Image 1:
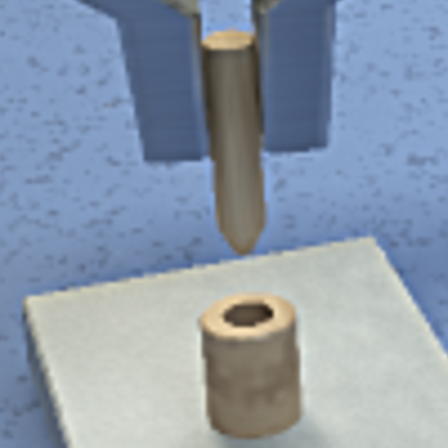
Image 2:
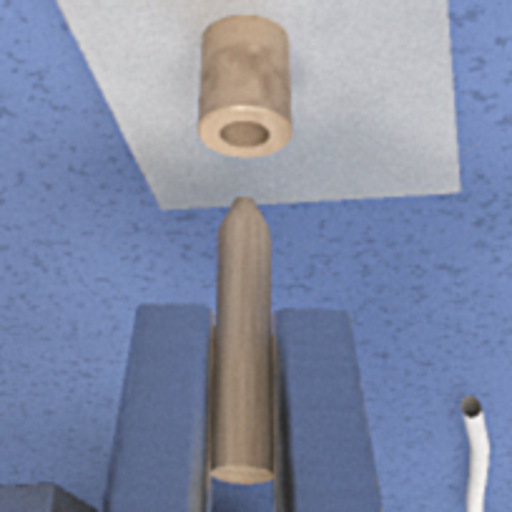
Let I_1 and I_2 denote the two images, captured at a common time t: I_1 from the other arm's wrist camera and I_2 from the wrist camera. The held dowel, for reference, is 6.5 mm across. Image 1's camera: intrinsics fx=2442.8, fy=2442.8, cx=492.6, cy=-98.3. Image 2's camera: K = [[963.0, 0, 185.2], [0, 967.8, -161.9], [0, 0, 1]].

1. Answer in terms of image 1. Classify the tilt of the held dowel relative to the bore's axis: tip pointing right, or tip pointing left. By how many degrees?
0 degrees
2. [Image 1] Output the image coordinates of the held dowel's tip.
[243, 250]
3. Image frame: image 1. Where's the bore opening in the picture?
[248, 314]
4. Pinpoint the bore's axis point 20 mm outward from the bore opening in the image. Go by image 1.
[238, 177]
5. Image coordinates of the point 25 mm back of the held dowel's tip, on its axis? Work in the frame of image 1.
[231, 74]
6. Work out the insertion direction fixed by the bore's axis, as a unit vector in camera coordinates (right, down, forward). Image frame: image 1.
[0.03, 0.94, 0.33]
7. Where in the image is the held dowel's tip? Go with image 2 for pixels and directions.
[244, 201]
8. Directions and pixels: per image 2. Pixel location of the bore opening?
[244, 134]
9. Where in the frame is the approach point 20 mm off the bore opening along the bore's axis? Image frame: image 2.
[243, 287]
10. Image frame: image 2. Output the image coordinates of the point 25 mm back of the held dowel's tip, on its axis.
[242, 423]
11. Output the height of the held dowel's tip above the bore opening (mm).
9 mm
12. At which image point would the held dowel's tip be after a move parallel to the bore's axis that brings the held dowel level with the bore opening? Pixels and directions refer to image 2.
[244, 134]
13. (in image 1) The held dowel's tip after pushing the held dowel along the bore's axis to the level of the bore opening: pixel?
[248, 314]
